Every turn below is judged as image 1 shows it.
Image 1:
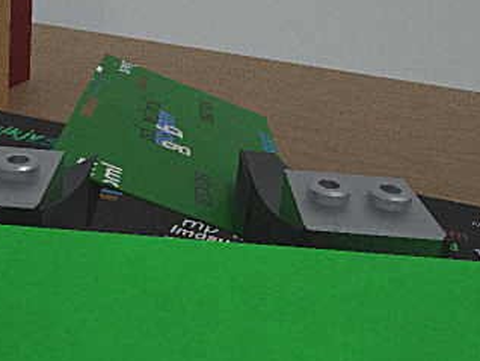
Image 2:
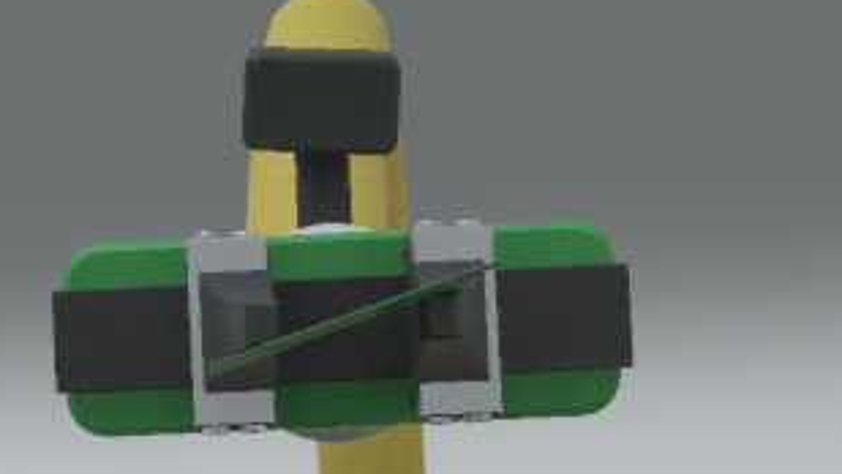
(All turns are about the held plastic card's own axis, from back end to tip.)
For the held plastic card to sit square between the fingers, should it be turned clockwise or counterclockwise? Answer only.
counterclockwise
